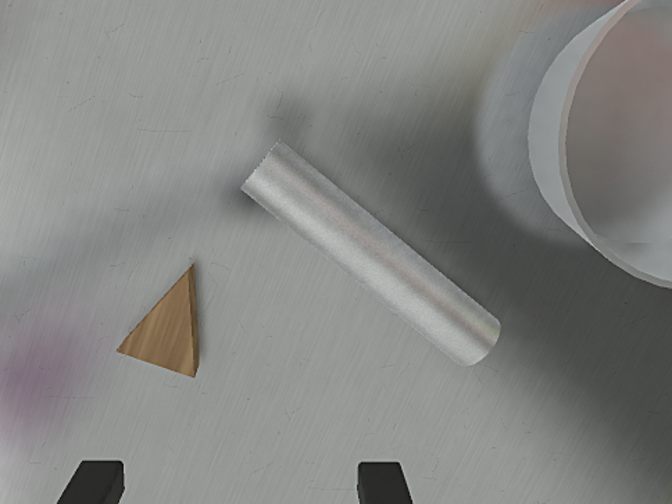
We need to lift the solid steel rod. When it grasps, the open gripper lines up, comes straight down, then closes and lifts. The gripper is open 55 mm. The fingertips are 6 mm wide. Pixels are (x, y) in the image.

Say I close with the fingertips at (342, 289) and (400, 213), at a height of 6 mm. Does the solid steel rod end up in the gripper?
Yes
